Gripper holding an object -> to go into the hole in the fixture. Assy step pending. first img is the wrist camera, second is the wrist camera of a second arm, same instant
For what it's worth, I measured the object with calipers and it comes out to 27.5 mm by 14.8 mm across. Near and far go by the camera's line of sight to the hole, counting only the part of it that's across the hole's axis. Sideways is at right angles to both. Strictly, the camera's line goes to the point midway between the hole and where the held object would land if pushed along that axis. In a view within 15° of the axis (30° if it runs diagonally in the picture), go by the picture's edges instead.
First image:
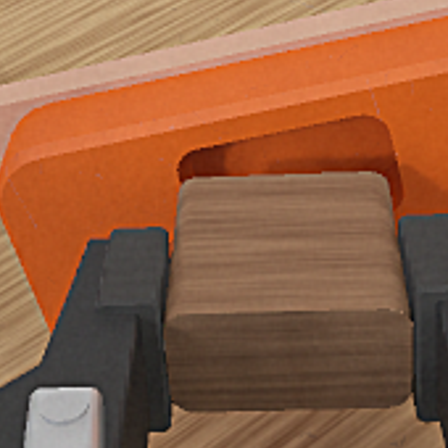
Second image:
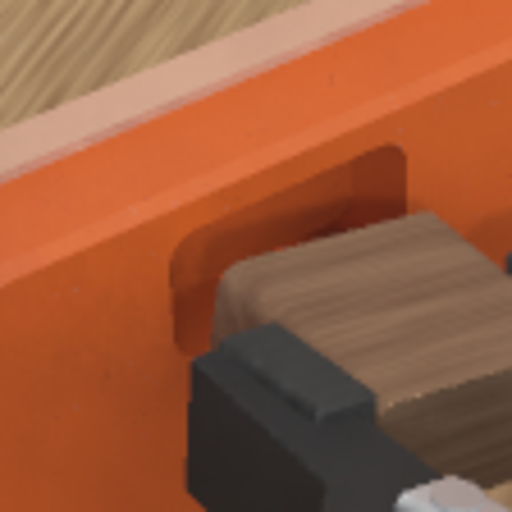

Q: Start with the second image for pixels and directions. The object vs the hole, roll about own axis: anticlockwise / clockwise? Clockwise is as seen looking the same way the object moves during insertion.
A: Clockwise

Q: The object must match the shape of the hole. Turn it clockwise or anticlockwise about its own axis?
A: Anticlockwise

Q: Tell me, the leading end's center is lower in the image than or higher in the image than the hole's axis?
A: Lower

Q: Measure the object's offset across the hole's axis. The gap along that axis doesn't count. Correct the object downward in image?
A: No

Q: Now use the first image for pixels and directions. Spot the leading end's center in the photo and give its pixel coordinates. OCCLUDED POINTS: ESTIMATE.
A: x=284, y=220

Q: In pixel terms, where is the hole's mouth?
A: x=290, y=182

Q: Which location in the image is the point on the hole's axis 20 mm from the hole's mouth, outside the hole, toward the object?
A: x=295, y=280

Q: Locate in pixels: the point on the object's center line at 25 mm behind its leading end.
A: x=288, y=359

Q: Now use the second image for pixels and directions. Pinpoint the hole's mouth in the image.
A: x=291, y=251

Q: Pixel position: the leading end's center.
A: x=324, y=296

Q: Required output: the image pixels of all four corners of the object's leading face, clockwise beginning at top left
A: x=220, y=266, x=442, y=206, x=420, y=323, x=203, y=387

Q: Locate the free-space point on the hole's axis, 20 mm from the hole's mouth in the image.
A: x=407, y=354

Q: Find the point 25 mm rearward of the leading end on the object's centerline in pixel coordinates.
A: x=476, y=433

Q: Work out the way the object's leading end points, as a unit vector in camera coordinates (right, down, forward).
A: [-0.50, -0.49, 0.71]

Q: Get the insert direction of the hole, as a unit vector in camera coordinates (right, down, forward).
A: [-0.51, -0.48, 0.71]

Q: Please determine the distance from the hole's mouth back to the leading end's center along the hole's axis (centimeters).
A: 0.74 cm

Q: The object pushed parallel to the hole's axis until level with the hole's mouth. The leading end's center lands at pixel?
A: x=283, y=258

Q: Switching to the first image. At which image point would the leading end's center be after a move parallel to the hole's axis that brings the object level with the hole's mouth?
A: x=283, y=187
